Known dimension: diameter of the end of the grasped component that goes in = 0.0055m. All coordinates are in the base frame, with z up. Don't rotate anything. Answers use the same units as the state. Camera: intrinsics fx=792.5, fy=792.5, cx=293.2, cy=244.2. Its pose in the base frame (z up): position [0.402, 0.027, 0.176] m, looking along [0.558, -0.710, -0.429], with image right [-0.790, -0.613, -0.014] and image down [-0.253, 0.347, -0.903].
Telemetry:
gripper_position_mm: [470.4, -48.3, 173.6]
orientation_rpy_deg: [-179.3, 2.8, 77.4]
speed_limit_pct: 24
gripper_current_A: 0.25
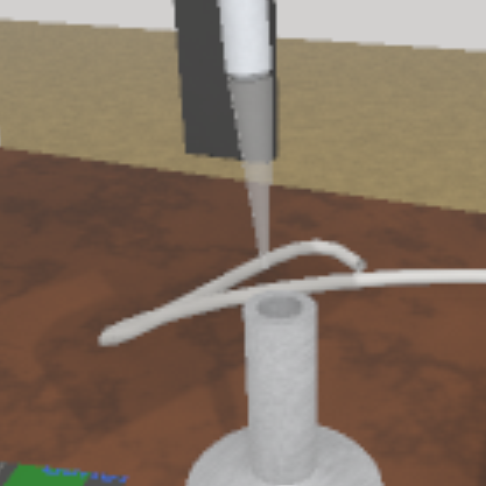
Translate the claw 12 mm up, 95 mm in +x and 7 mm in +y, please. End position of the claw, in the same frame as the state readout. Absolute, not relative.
[565.4, -41.3, 185.6]
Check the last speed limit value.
24%
